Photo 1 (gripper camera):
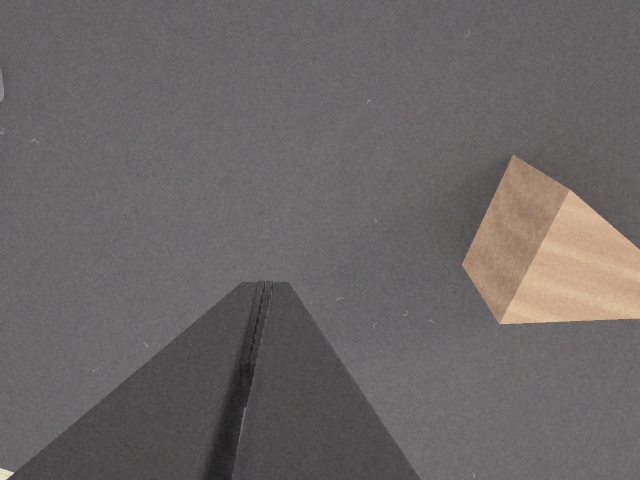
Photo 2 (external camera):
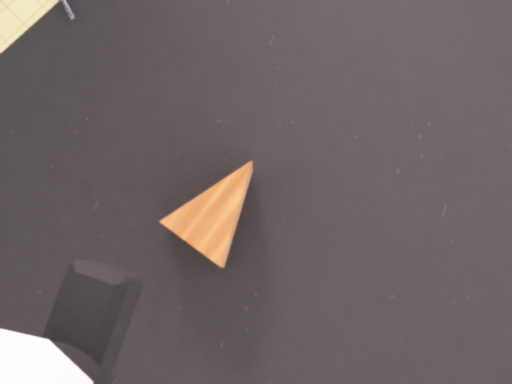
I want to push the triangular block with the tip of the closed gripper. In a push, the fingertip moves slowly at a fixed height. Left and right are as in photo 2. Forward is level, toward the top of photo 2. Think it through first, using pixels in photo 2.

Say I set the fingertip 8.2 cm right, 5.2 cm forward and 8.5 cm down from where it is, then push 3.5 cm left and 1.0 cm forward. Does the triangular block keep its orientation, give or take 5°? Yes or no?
Center of mass: (213, 218)
Path: (264, 267) to (211, 252)
Looking along the push, its line passes 2.0 cm left of the center of mass.
Pushing on the left turns it clockwise.
Answer: No
